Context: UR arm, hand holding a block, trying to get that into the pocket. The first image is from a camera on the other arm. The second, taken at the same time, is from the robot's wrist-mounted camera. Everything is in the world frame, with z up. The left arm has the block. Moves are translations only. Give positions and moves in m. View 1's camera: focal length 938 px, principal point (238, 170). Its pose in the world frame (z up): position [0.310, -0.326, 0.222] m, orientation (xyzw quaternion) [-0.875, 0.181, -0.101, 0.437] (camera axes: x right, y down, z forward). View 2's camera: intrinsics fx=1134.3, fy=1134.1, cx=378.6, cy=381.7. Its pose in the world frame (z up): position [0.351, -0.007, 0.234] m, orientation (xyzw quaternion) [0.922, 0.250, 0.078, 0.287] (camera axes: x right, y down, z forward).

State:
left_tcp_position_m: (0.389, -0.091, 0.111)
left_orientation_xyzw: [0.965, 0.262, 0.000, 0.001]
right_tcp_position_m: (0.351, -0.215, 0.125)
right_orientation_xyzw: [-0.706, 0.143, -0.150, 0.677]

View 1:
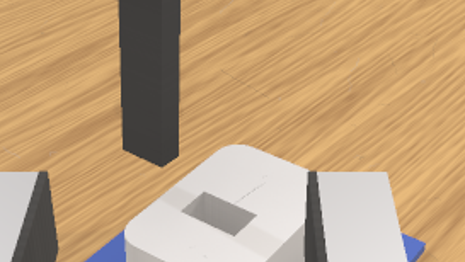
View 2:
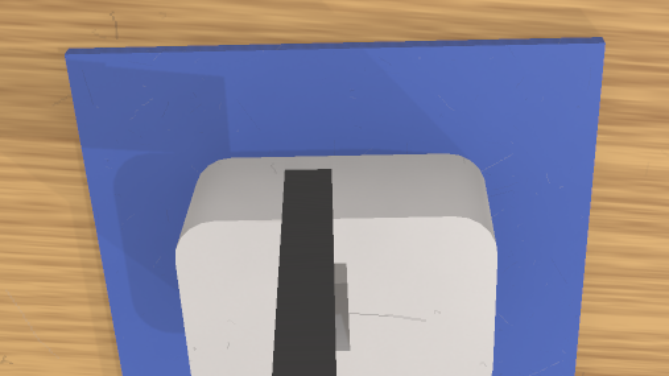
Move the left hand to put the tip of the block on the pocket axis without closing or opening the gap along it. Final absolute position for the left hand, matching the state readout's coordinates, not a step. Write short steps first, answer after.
Now at (0.389, -0.091, 0.111)
Move by (0.014, -0.024, 0.000)
x: 0.389 + 0.014 = 0.403
y: -0.091 - 0.024 = -0.115
z: 0.111 + 0.000 = 0.111
So: (0.403, -0.115, 0.111)
